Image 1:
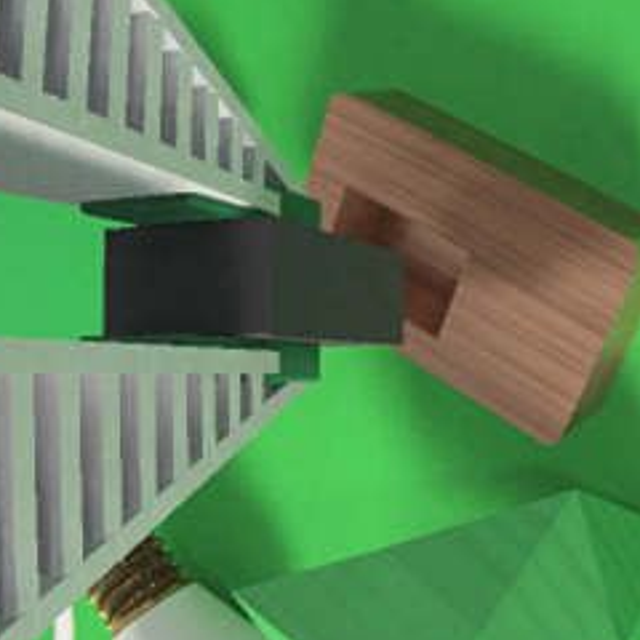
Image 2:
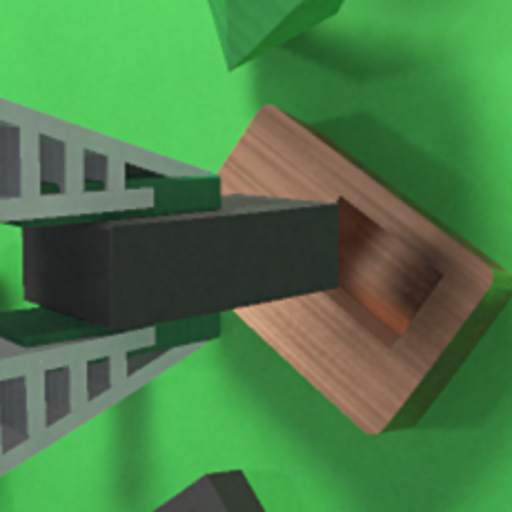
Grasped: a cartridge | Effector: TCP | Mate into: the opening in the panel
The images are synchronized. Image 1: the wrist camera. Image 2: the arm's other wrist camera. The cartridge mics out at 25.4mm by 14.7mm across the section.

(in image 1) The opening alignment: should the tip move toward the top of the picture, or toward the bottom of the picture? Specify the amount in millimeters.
up, 3.7 mm
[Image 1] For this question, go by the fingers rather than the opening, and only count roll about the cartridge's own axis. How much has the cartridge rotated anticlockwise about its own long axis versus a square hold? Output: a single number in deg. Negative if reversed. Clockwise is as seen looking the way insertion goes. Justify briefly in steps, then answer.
Across its tip, its midline runs from (333,343) to (333,260)
Square in the fingers, that would run from (333,343) to (333,260)
So it's rolled about 0°
Final answer: 0
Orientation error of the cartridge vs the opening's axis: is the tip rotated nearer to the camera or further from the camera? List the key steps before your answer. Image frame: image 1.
Tip at (333,301)
30 mm back along its center line: (246,289)
If it were straight, that would be at (210,343)
The difference has a component of 42.7 px nearer to the camera
At about 5.02 px/mm, that's 42.7 / 5.02 = 8.5 mm
Its tail end leans asin(8.5 / 30) = 16° that way, so its tip points further from the camera
Final answer: further
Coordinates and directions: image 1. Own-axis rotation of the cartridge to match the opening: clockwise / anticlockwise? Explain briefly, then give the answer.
Across its tip, its midline runs from (333,343) to (333,260)
Matched to the opening, that would run from (314,338) to (352,264)
So it's rolled about 29° anticlockwise
Final answer: clockwise
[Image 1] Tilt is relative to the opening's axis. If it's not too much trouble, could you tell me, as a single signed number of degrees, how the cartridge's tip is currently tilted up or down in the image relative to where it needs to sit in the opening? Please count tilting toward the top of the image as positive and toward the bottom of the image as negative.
-11°
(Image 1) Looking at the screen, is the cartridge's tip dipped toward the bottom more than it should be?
Yes
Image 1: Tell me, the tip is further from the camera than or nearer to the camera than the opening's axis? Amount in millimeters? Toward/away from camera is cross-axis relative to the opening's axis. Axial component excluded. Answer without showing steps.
nearer, 3.9 mm
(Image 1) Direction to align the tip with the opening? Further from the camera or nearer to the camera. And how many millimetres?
further, 3.9 mm
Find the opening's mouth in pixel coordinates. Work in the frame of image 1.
(391,260)
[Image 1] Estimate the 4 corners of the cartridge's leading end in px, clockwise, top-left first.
(267,263), (402,257), (402,342), (267,344)
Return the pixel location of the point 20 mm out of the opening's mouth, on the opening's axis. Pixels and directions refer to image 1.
(326,280)
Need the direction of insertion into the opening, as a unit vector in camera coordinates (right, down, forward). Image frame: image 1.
[0.54, -0.25, 0.80]
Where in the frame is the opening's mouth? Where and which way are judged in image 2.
(365,270)
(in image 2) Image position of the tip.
(287,238)
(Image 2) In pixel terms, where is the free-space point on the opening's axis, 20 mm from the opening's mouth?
(320,259)
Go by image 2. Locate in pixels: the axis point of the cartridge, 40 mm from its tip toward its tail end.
(103,262)
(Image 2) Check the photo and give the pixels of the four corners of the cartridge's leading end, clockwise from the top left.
(241,195), (338,205), (337,285), (240,267)
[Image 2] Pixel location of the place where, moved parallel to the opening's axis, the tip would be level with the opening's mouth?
(346,254)
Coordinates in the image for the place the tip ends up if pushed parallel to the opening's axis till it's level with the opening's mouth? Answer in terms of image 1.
(414,274)
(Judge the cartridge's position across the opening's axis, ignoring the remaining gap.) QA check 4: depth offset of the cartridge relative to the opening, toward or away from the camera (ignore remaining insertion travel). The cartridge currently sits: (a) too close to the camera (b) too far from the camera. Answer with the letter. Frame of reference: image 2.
b
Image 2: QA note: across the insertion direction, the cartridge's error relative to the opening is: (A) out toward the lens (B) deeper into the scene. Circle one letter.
B
